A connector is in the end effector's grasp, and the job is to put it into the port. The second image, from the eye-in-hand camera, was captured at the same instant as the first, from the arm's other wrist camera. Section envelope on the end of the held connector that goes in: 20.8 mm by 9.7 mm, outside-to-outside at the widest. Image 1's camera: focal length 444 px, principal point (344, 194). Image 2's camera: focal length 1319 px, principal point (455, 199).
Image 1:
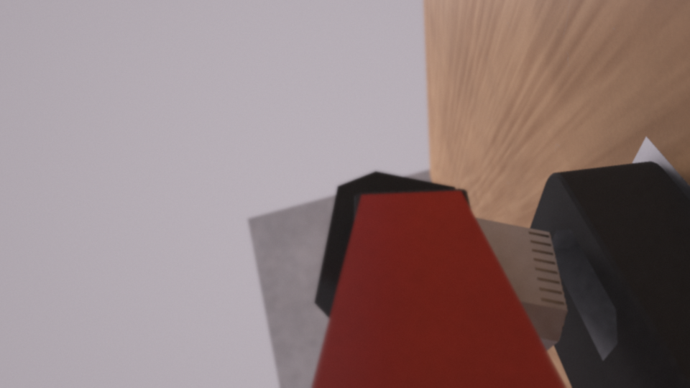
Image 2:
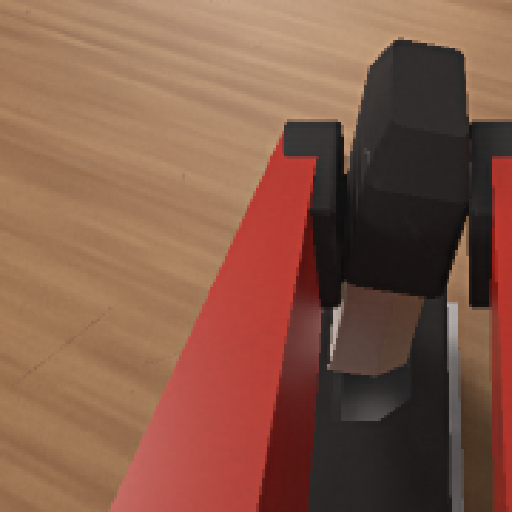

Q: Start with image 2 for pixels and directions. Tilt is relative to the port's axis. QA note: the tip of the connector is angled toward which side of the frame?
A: Left

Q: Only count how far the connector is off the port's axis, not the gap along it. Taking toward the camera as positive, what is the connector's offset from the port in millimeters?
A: -0.9 mm

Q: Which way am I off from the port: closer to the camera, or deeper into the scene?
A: Deeper into the scene.

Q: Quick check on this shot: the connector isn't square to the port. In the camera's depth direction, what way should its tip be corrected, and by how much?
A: Away from the camera, 11.5°

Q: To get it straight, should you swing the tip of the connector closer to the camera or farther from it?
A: farther
